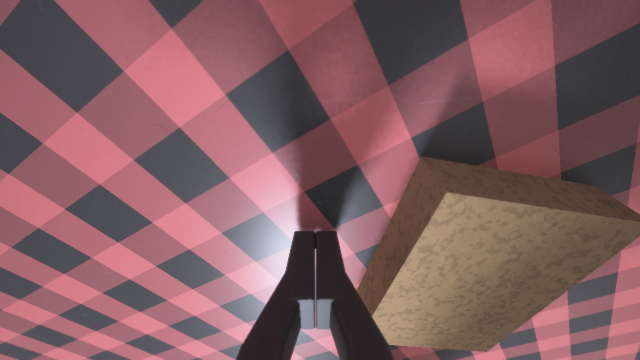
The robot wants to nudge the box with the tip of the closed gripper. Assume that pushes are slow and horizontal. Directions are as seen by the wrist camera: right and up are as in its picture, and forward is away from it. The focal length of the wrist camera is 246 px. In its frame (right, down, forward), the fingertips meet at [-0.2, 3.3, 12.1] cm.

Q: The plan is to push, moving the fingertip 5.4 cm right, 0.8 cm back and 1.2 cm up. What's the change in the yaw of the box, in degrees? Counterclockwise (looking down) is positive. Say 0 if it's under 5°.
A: -21
